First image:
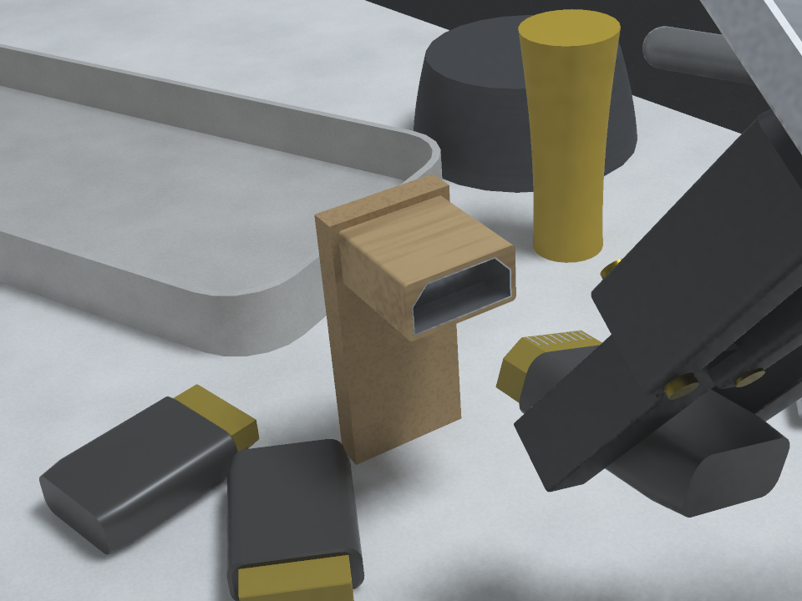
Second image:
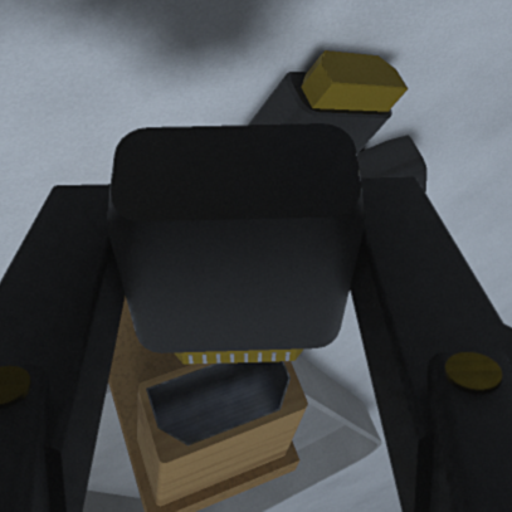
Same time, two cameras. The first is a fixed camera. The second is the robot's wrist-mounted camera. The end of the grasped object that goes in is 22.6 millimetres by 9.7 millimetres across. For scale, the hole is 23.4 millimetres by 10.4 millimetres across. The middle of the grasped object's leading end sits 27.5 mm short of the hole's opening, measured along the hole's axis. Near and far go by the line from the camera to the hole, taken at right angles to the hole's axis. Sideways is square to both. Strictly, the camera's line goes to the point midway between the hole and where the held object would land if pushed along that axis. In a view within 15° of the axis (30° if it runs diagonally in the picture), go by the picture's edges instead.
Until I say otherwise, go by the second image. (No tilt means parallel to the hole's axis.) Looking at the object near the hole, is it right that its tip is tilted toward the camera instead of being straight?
No

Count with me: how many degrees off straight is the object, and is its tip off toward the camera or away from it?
3 degrees, away from the camera.

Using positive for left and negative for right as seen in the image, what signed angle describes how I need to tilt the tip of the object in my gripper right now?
5°

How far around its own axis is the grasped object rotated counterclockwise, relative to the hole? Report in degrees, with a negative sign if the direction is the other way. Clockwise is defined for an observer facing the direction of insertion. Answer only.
-20

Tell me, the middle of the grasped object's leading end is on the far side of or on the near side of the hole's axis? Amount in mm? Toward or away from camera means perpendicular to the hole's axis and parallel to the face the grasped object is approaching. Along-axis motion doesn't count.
0.0 mm
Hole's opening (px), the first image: (462, 293)
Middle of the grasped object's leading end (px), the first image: (544, 356)
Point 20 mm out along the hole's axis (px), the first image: (520, 338)
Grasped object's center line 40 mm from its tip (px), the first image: (712, 460)
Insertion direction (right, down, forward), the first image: [-0.52, -0.43, 0.74]
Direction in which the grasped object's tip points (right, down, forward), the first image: [-0.61, -0.40, 0.69]
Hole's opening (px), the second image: (223, 395)
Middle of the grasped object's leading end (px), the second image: (238, 329)
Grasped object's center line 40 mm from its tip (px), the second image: (236, 194)
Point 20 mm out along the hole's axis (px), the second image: (234, 349)
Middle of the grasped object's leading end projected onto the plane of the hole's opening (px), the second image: (223, 395)
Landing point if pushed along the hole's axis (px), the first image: (462, 293)

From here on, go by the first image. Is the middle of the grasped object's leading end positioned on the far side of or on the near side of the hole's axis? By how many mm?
0.0 mm
